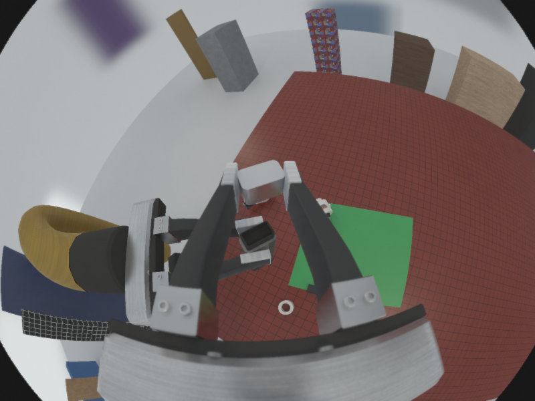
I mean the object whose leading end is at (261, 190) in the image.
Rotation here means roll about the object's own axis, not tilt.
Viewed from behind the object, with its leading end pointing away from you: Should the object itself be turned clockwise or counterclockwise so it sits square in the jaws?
clockwise
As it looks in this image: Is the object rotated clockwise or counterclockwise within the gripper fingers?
counterclockwise
